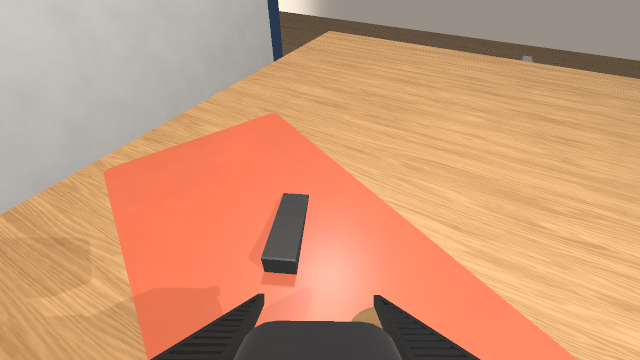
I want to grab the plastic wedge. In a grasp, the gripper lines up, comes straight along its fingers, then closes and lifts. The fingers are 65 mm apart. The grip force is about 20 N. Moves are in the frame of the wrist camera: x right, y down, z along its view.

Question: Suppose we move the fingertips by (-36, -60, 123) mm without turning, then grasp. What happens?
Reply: The fingers miss it, and close on air.
